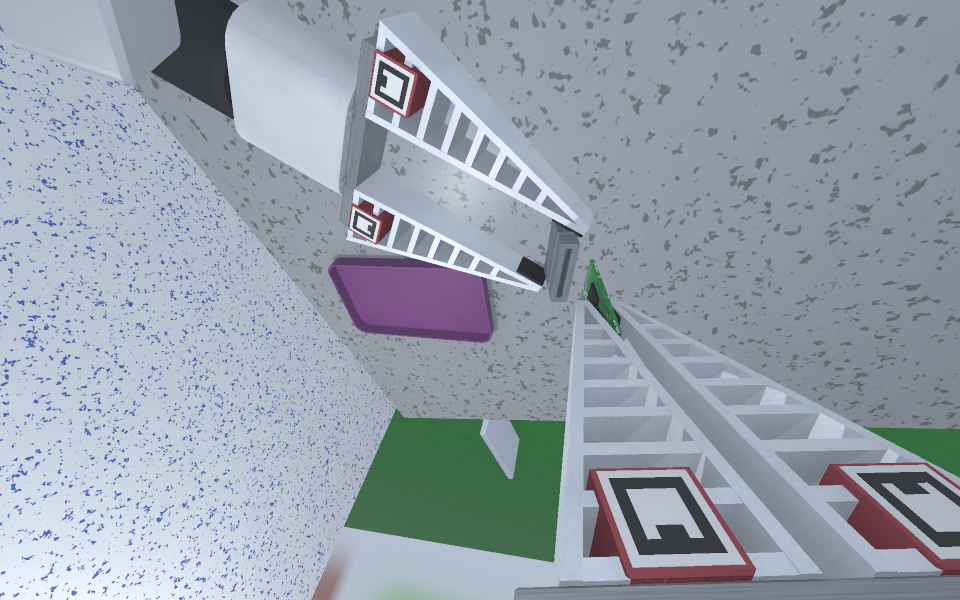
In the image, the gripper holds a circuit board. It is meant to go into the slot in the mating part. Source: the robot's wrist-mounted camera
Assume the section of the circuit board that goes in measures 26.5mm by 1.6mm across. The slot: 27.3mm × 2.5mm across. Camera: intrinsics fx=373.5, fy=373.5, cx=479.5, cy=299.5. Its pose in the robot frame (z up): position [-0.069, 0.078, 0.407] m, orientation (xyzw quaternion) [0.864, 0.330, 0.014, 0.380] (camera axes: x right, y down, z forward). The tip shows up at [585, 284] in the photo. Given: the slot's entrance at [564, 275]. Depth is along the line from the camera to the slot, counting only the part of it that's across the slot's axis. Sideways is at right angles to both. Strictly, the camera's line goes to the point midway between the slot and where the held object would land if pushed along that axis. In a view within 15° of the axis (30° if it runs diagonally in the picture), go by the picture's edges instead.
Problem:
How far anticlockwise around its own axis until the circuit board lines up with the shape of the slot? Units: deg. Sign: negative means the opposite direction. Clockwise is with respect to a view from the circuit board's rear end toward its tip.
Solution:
+1
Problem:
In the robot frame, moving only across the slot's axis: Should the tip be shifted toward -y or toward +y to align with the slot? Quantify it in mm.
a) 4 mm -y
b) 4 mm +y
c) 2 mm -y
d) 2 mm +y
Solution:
a
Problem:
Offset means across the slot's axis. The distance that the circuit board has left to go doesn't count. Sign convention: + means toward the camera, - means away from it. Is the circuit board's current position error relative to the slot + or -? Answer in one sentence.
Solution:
The error is -.
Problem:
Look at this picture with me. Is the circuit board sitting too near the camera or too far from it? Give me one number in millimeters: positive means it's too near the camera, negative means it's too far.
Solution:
-3 mm
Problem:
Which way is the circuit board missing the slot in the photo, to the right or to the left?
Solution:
It's missing it to the right.
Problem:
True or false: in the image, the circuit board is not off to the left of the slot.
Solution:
True
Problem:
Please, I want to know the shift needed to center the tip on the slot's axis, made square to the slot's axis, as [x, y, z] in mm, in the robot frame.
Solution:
[-6.5, -4.3, 2.0]
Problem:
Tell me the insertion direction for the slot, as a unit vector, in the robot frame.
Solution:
[-0.21, -0.13, -0.97]
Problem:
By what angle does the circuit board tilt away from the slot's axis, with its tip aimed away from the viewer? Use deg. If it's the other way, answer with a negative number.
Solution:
+2
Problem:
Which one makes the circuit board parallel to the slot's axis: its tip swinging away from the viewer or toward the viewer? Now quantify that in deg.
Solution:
toward, 2°
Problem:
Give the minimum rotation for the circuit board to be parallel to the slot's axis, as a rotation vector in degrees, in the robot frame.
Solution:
[1, 2, 0]
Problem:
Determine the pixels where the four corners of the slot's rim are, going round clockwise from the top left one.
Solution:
[566, 249], [572, 249], [562, 297], [556, 297]
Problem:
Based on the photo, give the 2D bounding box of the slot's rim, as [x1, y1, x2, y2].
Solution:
[556, 249, 572, 297]
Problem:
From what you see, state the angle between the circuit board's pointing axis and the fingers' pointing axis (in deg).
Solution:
18°
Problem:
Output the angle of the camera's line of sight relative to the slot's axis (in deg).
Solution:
42°
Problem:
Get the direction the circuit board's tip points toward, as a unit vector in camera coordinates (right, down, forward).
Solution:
[0.00, -0.67, 0.74]
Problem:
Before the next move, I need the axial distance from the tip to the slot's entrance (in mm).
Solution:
6 mm
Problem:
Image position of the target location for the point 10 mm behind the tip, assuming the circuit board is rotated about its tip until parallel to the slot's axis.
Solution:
[590, 300]
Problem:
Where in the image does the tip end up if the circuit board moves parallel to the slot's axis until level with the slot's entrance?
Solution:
[582, 275]
